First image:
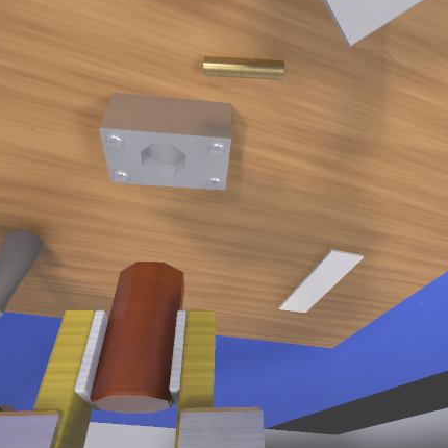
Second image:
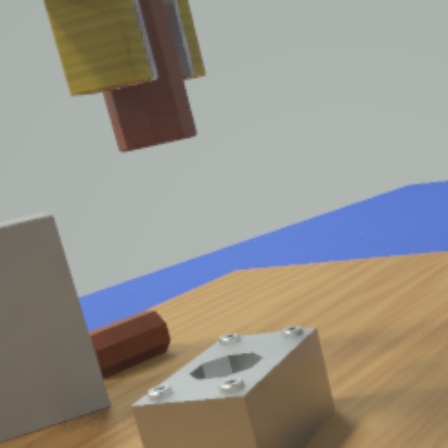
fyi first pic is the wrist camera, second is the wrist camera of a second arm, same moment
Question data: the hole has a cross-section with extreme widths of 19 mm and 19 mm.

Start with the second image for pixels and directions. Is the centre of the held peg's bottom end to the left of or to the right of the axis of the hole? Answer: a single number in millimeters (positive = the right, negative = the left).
-2.4
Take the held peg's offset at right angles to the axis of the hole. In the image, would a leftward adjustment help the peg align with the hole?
No
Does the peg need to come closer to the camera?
Yes.
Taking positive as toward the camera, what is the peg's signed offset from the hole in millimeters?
-6.9 mm
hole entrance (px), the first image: (163, 160)
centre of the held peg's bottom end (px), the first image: (154, 276)
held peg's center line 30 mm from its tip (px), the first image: (136, 381)
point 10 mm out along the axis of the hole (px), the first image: (160, 176)
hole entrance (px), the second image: (226, 365)
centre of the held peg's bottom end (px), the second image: (159, 144)
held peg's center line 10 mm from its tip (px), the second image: (148, 105)
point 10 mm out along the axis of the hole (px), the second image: (217, 330)
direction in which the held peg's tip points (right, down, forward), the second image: [0.21, 0.94, 0.27]
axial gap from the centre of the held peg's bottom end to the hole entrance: 59.7 mm
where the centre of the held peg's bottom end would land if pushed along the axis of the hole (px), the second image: (216, 361)
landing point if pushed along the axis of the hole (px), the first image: (174, 151)
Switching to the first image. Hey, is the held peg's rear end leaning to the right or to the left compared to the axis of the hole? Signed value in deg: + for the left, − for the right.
0
